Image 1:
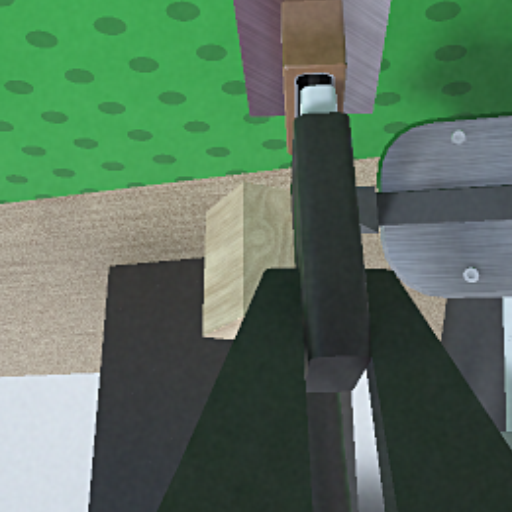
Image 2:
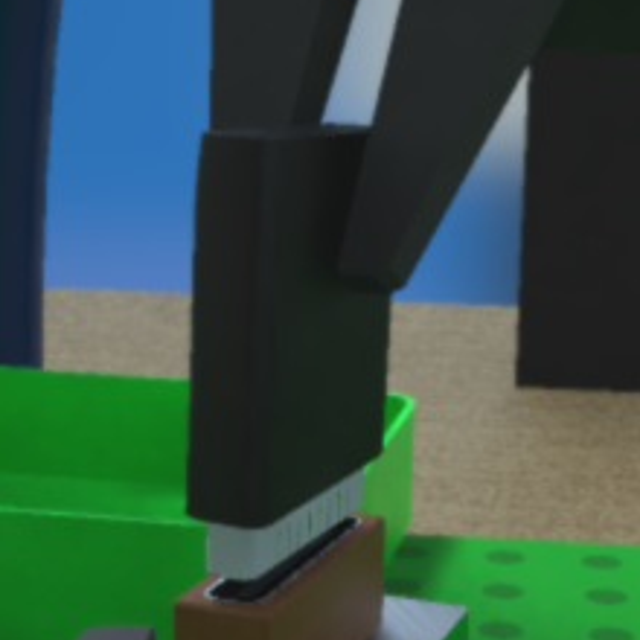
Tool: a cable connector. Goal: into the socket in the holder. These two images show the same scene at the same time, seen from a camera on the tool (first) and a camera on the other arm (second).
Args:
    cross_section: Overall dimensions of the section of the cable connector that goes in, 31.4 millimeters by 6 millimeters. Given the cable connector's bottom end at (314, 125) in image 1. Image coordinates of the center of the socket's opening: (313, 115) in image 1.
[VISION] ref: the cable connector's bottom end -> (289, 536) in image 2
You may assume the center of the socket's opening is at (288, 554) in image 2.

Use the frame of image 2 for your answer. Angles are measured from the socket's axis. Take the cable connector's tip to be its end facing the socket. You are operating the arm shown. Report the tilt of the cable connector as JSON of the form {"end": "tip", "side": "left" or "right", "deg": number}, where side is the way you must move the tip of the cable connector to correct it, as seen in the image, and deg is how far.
{"end": "tip", "side": "right", "deg": 2}

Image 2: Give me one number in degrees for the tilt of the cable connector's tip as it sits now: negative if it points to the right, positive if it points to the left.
+2°

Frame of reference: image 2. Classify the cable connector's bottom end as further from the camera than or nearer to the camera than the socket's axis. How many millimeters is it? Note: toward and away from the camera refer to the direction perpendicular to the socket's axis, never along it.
0.0 mm

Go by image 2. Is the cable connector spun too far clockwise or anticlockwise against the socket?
clockwise

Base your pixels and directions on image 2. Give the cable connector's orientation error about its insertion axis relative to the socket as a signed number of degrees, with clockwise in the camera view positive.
2°

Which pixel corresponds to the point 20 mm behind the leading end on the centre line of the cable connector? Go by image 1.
(322, 224)

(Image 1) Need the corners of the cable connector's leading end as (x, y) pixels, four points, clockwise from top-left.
(301, 85), (336, 83), (325, 158), (297, 159)

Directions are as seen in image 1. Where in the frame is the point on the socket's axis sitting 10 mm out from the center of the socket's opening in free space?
(315, 162)

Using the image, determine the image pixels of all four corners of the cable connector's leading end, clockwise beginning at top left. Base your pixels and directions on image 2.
(200, 574), (322, 496), (366, 504), (251, 584)

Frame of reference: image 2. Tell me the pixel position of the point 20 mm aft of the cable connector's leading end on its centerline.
(297, 367)

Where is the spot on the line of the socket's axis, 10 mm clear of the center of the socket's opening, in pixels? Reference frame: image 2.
(289, 470)

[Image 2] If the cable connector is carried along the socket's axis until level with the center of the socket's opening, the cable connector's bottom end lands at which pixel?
(289, 554)

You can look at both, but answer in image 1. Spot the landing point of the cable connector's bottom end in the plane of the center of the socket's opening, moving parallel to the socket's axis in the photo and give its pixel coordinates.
(314, 115)
